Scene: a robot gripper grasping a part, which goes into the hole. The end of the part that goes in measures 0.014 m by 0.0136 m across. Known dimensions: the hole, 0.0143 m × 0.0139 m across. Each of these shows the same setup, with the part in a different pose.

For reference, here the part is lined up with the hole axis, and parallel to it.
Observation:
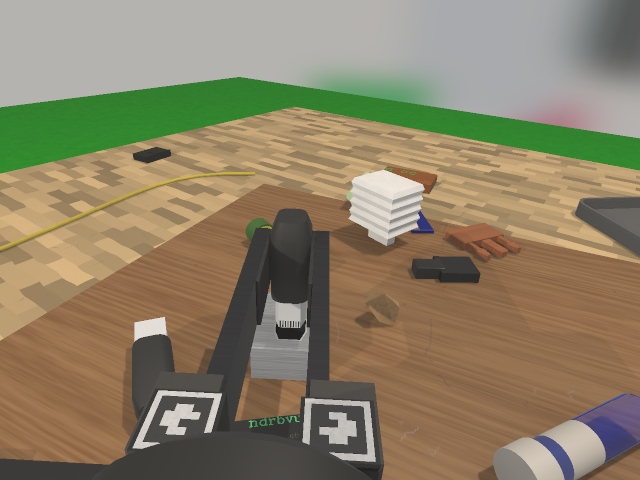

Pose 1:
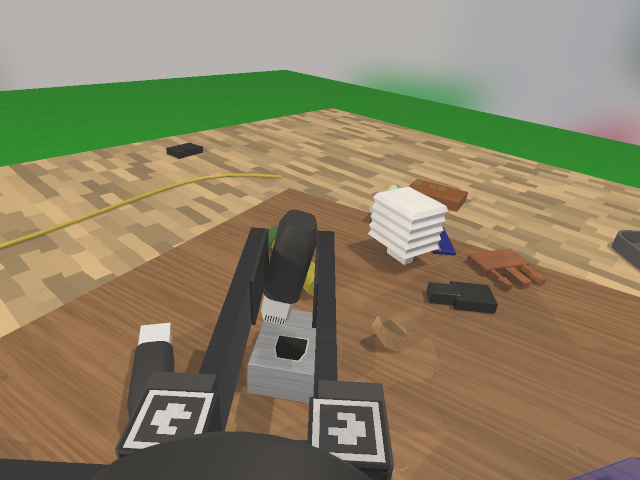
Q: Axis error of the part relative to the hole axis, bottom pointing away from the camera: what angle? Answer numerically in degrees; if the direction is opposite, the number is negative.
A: 5

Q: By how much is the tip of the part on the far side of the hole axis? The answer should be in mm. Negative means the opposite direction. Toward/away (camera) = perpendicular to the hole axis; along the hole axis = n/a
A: 8.4

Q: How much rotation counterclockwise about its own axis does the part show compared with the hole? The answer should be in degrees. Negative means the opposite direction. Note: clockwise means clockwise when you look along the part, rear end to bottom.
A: 6

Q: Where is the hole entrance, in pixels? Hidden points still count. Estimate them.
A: (290, 348)

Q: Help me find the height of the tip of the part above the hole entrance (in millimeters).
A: 13.7 mm

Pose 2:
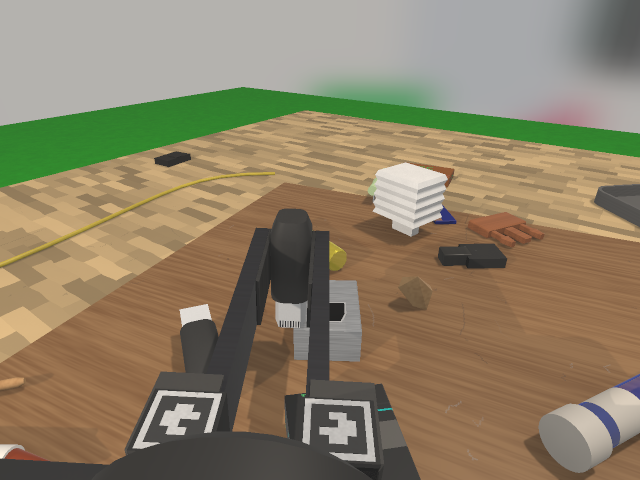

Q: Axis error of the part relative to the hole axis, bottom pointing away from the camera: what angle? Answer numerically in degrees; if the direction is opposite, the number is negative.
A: 1

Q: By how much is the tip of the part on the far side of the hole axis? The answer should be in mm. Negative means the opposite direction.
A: -9.2

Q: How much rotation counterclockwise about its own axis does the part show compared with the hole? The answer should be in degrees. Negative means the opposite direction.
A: 0

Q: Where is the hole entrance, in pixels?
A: (330, 311)

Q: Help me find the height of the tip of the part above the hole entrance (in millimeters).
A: 3.2 mm

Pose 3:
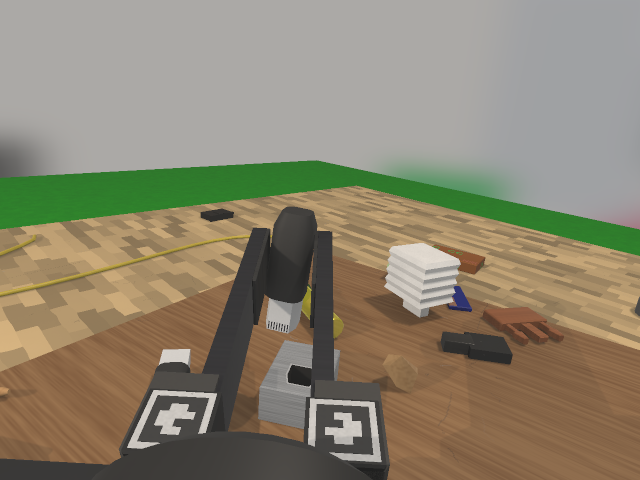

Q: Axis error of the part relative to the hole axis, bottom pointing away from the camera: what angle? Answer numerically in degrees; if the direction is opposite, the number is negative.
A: -2

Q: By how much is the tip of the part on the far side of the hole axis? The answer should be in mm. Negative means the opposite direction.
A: -6.5

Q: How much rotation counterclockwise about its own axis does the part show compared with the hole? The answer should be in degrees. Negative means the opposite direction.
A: 1

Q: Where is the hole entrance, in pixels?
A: (302, 375)

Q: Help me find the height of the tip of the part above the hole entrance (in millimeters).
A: 30.8 mm

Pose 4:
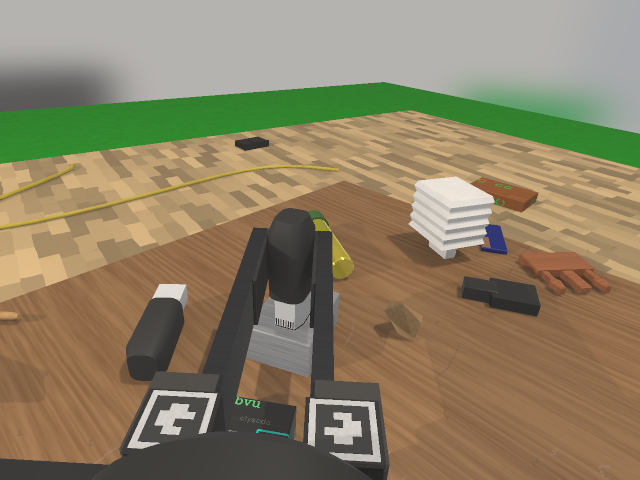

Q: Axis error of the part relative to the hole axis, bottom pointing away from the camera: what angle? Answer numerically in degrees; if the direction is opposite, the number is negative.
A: 0

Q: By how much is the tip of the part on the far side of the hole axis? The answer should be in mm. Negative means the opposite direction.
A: 0.1

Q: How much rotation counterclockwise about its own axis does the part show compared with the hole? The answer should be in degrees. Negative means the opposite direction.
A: 0

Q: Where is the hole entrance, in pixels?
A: (291, 318)

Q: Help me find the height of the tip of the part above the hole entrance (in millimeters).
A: 0.2 mm
